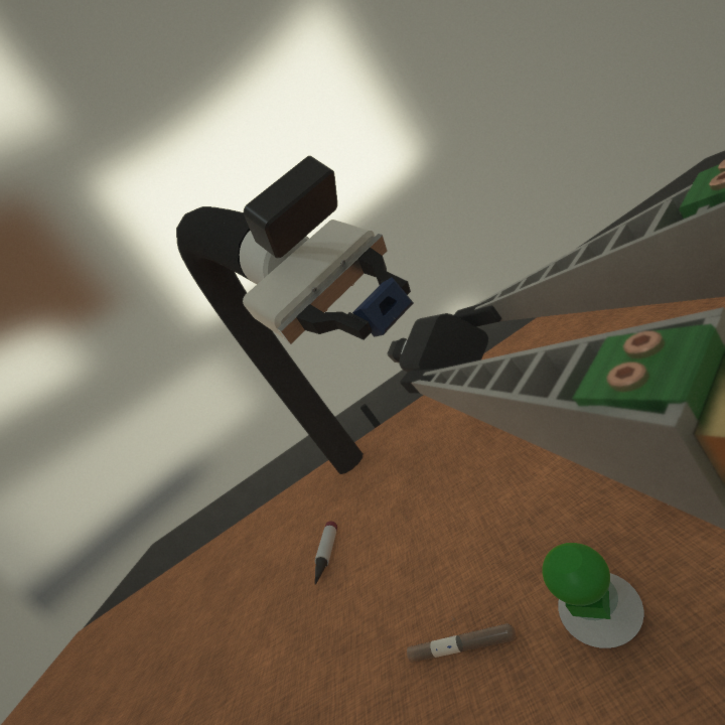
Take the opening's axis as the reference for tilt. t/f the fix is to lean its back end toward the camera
false
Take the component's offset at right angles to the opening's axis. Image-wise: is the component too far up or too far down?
Too far down
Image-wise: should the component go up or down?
Up
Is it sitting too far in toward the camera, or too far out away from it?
Too far in toward the camera
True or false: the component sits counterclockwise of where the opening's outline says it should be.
True.
